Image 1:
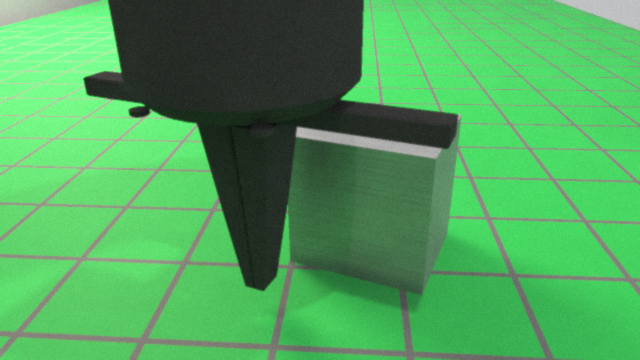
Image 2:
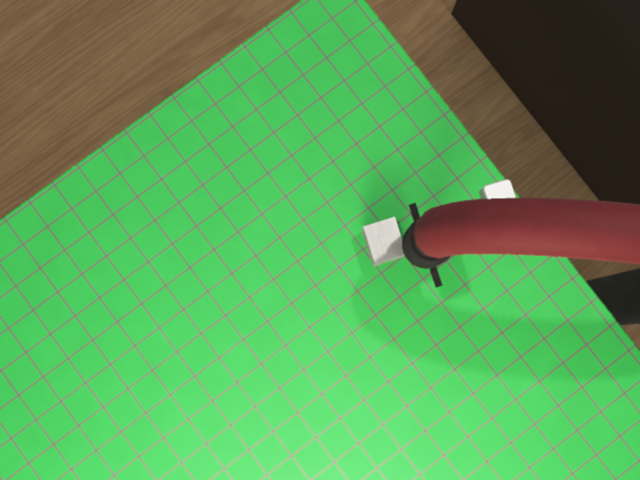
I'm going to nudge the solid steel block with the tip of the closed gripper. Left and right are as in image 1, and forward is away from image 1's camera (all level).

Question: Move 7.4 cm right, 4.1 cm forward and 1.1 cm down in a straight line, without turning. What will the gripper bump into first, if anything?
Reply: The solid steel block
